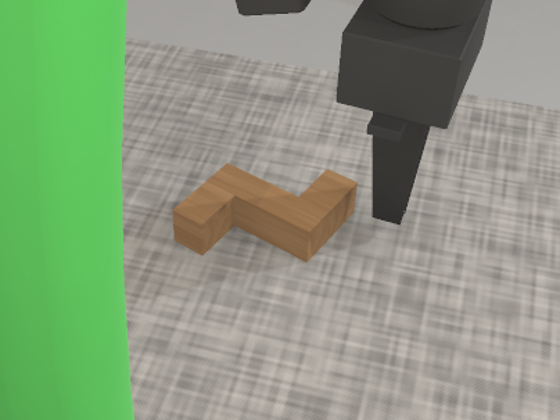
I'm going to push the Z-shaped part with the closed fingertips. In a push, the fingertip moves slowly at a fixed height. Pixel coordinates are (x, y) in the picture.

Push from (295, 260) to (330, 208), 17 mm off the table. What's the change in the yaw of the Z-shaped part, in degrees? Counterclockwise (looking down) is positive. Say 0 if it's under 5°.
37
